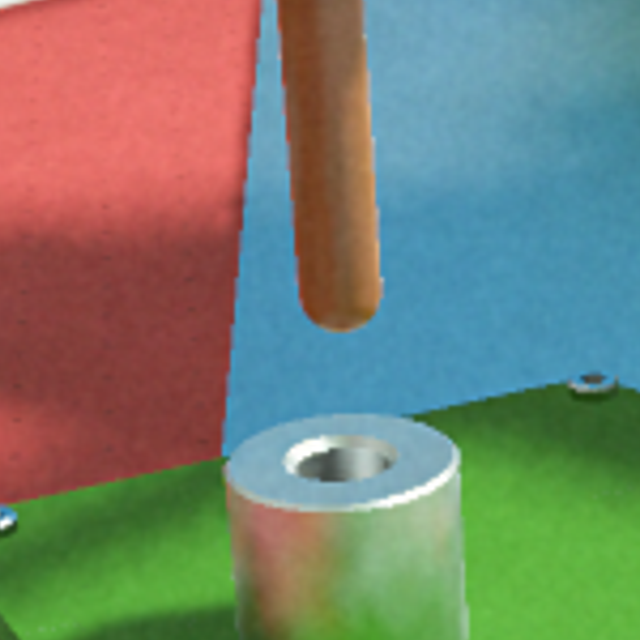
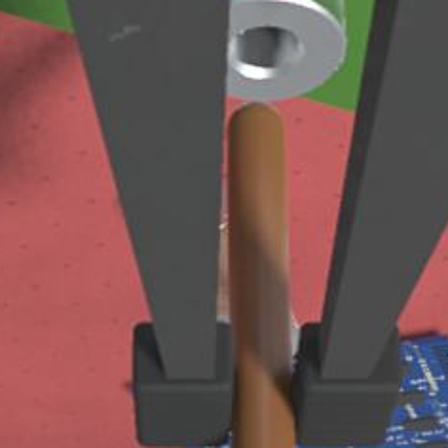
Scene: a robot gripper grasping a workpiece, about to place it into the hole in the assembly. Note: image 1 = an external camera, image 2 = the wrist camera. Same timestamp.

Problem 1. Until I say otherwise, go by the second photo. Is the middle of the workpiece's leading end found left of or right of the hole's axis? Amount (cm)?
Left, 0.14 cm
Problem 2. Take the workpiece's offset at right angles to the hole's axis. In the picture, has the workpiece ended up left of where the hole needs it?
Yes
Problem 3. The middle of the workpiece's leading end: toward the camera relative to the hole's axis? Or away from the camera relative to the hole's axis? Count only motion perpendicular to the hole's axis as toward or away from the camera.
Toward
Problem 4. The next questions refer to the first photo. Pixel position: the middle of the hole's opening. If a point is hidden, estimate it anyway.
(341, 458)
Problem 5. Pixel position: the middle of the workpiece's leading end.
(342, 329)
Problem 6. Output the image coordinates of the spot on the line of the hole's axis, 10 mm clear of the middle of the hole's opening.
(333, 345)
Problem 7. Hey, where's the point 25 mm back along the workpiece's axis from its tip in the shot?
(322, 31)
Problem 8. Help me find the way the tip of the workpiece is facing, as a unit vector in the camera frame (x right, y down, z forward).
[0.04, 0.88, 0.47]
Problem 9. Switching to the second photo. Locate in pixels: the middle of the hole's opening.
(265, 52)
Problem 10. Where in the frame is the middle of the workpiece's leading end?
(254, 107)
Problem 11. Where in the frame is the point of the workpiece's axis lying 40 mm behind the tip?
(262, 417)
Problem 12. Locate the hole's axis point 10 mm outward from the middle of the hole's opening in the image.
(266, 120)
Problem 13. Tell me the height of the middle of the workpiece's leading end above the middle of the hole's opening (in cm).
1.02 cm
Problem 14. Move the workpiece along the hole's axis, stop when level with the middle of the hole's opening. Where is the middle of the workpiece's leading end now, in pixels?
(253, 37)
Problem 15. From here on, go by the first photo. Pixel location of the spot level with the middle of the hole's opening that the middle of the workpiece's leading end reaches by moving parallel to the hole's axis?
(350, 443)
